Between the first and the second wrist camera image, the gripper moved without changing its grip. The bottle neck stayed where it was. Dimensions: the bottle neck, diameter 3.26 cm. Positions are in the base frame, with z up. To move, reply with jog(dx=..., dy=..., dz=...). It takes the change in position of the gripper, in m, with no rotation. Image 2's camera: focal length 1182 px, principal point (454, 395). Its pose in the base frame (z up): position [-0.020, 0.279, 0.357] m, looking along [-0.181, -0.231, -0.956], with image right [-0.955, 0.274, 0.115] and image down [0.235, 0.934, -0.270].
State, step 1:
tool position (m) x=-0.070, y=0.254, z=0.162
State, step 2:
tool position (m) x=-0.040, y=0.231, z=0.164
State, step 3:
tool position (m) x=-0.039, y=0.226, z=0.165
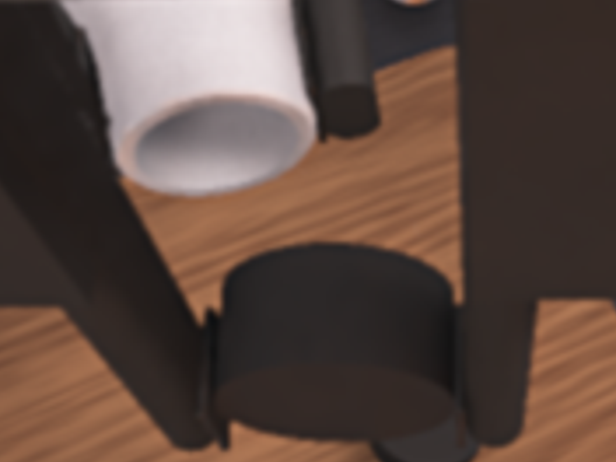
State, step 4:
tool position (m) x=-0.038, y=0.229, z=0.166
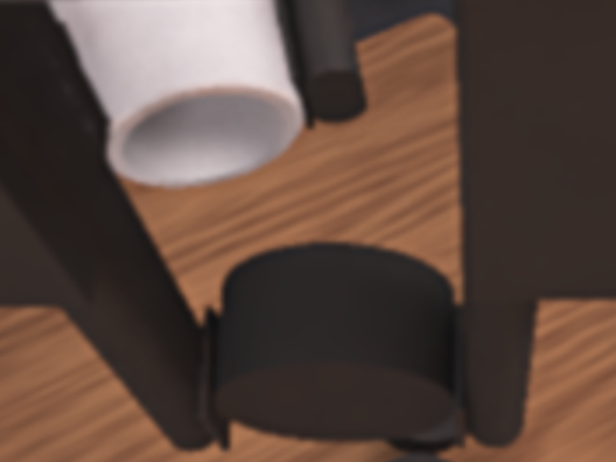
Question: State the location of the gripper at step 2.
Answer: x=-0.040, y=0.231, z=0.164
